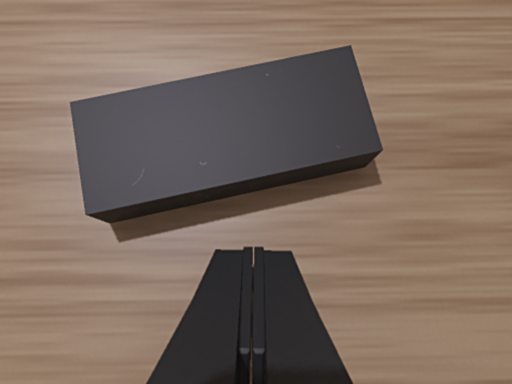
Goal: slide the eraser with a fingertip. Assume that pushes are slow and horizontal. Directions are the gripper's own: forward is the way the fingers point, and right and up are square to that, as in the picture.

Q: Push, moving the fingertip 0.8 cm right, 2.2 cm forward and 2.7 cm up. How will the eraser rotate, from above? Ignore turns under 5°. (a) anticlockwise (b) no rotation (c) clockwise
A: a

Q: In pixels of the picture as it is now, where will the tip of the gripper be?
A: (292, 115)

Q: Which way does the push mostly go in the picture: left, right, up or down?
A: up

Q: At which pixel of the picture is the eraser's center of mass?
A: (226, 136)

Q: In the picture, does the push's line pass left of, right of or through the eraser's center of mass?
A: Right of it
